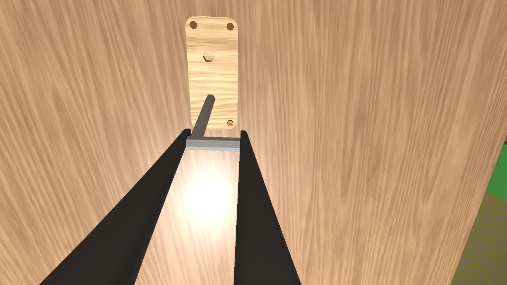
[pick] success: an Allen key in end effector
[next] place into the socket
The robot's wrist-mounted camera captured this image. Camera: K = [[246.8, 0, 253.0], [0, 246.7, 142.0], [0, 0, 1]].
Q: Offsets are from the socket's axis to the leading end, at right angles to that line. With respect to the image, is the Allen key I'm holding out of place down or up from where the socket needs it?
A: down
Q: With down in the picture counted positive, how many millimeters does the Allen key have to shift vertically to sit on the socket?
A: -28.8 mm
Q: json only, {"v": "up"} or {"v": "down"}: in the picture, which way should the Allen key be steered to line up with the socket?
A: {"v": "up"}
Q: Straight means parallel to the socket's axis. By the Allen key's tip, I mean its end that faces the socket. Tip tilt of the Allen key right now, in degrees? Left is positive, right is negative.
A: -5°
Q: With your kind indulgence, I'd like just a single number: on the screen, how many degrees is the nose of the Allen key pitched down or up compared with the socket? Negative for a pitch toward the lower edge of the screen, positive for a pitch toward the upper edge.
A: +7°
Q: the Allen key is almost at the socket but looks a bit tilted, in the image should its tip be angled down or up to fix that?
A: its tip should be angled down.
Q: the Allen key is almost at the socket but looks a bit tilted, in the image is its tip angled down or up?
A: its tip is angled up.
